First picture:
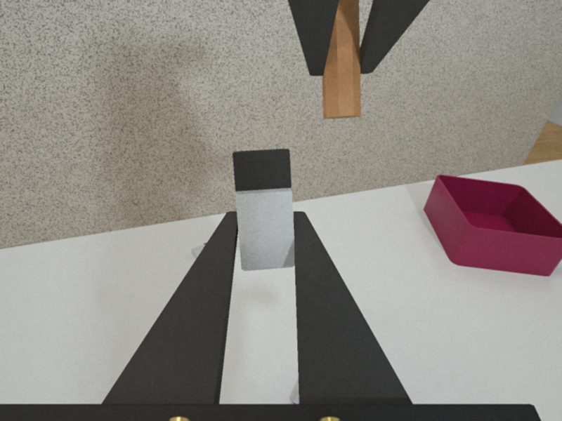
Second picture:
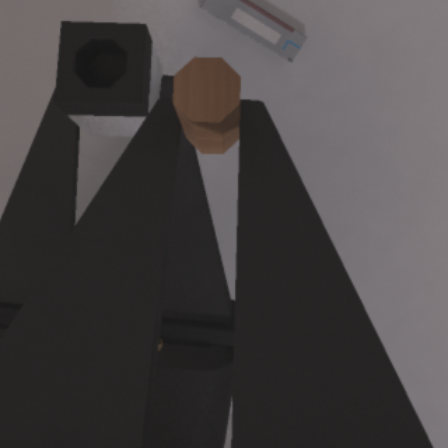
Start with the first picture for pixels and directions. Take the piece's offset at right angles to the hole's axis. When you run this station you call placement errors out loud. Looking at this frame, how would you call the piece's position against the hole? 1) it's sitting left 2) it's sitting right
2
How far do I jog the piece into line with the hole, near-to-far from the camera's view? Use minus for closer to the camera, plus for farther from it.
+13.1 mm
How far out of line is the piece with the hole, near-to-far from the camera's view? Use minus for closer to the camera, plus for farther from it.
-13.1 mm
